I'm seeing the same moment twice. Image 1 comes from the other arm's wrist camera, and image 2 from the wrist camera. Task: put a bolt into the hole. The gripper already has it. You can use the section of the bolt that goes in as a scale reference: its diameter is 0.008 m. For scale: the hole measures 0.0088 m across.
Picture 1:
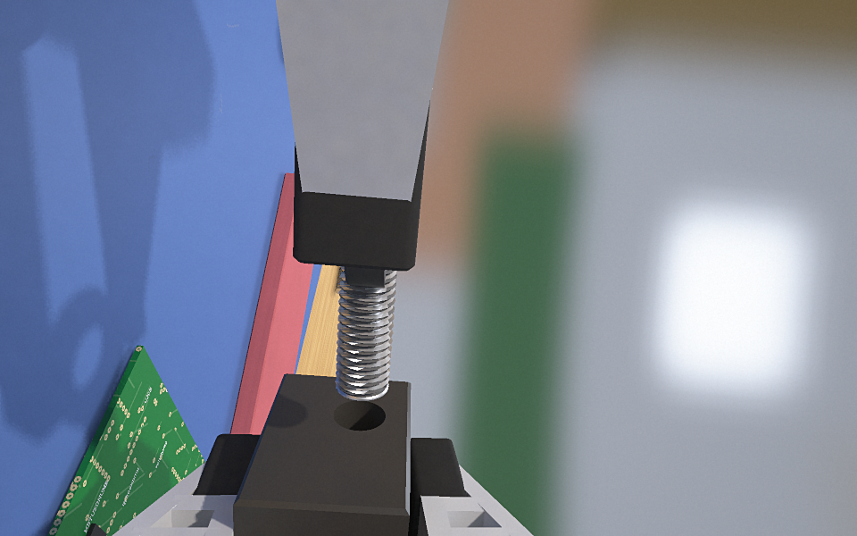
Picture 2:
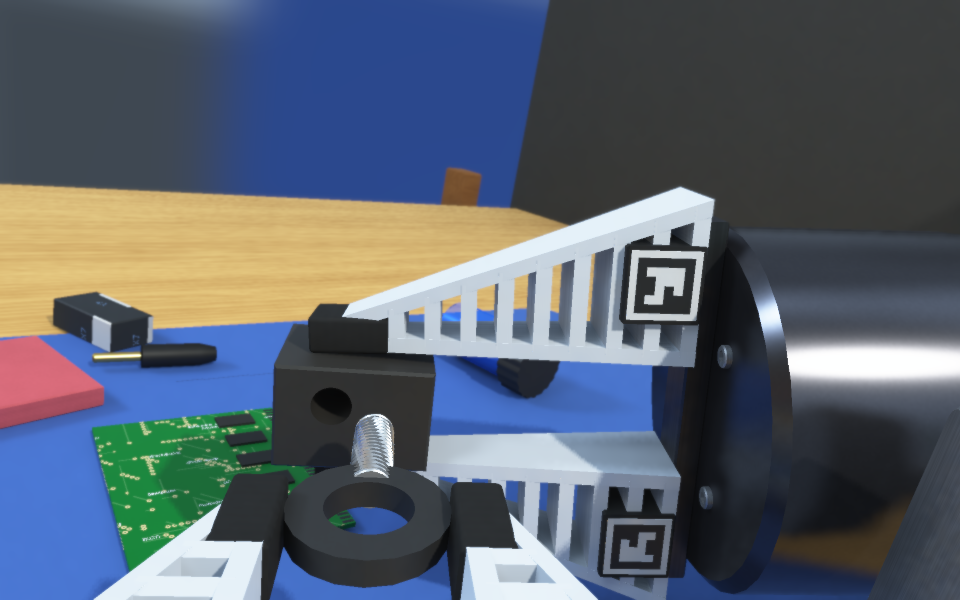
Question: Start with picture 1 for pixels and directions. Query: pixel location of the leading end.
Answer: (362, 387)

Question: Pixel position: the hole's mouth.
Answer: (359, 415)

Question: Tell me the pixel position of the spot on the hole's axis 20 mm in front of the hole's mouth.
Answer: (366, 307)

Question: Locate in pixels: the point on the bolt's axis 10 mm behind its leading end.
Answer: (365, 326)

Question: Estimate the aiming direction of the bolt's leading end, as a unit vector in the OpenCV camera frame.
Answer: [-0.09, 0.93, 0.35]

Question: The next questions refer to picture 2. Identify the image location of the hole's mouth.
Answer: (331, 406)

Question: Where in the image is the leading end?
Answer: (374, 430)

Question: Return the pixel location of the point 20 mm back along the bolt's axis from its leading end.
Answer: (370, 484)

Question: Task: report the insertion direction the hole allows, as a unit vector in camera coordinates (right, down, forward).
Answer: [-0.11, -0.28, 0.95]

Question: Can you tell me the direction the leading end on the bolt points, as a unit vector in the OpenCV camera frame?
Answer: [-0.12, -0.28, 0.95]

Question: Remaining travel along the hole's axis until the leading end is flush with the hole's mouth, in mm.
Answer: 11 mm

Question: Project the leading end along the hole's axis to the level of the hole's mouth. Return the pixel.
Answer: (376, 406)

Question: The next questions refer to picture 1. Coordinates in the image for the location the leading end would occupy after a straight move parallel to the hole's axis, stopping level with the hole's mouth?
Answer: (358, 451)

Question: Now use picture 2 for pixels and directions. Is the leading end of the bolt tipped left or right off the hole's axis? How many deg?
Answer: 0°

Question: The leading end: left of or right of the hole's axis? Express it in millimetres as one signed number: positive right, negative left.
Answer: 10

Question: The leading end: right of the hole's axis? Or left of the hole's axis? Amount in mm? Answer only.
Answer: 10 mm right
